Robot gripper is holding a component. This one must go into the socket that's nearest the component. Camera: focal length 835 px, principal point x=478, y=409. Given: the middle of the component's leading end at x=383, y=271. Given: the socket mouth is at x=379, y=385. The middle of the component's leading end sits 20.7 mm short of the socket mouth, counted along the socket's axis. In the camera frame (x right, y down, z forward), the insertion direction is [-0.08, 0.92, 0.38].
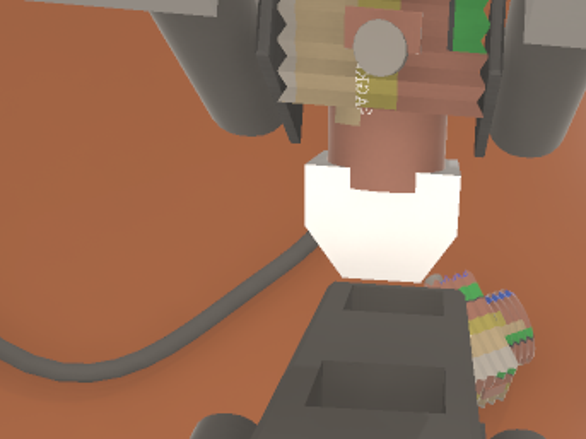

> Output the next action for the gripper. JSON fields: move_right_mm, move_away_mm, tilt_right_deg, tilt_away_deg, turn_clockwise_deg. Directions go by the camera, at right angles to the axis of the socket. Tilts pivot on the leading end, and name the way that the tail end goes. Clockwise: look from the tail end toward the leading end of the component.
{"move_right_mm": 0.0, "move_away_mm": 0.0, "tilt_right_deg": 0, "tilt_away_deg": 0, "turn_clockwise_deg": 0}
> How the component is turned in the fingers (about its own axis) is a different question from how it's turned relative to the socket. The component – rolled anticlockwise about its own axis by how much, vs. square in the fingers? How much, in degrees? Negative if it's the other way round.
0
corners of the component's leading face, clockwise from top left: x=350, y=260, x=422, y=265, x=420, y=282, x=342, y=277
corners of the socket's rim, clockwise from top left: x=322, y=360, x=444, y=367, x=445, y=413, x=304, y=406
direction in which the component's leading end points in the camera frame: [-0.08, 0.92, 0.38]
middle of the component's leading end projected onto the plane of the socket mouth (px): x=379, y=385
